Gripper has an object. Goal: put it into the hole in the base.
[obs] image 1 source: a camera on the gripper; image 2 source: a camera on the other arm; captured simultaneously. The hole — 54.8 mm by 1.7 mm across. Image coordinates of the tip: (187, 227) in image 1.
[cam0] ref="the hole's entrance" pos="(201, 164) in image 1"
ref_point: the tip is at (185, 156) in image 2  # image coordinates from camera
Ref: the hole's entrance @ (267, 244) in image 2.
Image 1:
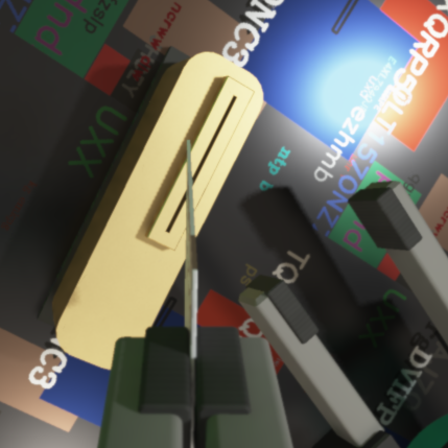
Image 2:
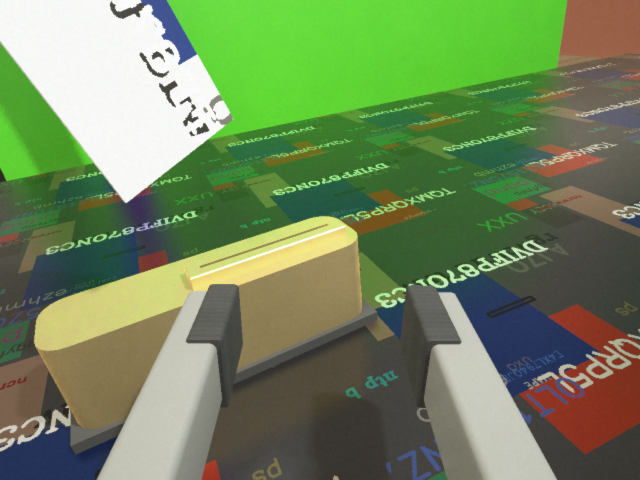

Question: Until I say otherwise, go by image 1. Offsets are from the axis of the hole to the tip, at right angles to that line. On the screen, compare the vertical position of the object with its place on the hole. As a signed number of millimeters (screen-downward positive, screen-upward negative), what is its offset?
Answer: +16.5 mm
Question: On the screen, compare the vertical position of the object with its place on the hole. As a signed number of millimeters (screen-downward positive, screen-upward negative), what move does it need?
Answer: -16.5 mm
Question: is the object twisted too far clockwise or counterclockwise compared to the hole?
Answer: counterclockwise
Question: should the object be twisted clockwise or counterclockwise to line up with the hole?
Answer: clockwise
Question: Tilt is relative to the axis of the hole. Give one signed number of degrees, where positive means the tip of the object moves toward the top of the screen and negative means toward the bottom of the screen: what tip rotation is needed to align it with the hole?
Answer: -13
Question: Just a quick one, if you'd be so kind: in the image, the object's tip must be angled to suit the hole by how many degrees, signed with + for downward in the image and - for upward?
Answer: +13°
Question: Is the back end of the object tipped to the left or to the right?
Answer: left
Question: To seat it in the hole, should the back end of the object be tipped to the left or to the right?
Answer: right
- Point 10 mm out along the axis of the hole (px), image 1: (208, 166)
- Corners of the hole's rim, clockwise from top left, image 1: (232, 96), (236, 98), (170, 232), (165, 230)
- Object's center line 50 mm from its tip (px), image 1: (189, 307)
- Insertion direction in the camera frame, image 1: [-0.24, -0.19, 0.95]
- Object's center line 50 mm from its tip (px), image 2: (87, 7)
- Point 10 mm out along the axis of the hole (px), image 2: (263, 221)
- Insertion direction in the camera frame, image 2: [0.10, 0.87, 0.48]
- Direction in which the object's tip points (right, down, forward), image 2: [0.41, 0.77, 0.49]
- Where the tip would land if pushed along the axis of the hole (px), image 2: (210, 255)
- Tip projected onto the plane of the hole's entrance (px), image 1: (160, 211)
